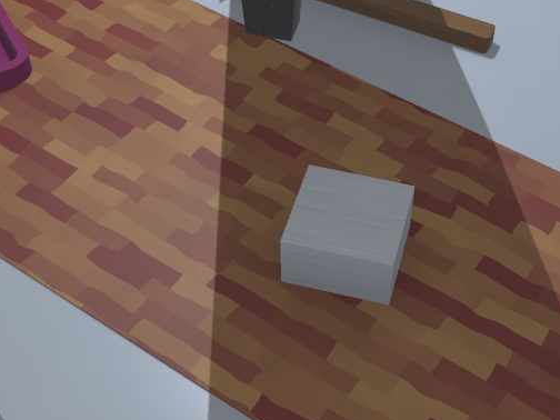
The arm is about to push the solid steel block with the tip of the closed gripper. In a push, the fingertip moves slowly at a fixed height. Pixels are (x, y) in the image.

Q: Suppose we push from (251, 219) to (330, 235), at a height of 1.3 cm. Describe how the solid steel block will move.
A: It slides along with almost no turn.
